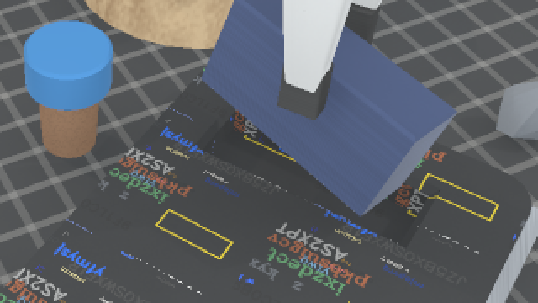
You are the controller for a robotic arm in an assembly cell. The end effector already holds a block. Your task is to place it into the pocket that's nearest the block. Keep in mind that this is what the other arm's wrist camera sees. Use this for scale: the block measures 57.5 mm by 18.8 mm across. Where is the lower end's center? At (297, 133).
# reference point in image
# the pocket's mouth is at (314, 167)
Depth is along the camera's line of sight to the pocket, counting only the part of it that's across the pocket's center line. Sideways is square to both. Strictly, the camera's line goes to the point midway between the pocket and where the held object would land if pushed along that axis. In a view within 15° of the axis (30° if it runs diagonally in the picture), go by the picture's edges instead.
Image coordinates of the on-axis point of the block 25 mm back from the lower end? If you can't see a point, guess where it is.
(335, 65)

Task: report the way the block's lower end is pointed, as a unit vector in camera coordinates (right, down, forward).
[-0.17, 0.61, 0.78]

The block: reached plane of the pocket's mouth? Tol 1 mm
no

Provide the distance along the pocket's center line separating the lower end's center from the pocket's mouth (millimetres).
11.1 mm

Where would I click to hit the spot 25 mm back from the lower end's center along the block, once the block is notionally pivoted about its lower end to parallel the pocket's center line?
(316, 63)

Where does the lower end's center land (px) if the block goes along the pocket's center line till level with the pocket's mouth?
(289, 160)

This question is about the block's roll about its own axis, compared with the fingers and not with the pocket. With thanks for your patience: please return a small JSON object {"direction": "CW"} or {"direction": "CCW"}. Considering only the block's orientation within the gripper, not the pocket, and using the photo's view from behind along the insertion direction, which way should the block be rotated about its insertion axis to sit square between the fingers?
{"direction": "CCW"}

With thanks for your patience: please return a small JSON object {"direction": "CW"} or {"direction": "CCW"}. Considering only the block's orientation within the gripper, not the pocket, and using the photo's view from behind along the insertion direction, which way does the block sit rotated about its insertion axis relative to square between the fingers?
{"direction": "CW"}

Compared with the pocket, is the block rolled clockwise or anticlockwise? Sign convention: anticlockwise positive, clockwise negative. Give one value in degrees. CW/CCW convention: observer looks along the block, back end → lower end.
-13

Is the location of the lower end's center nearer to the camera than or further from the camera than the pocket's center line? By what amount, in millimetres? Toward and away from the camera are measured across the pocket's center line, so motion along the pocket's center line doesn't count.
further, 0.2 mm
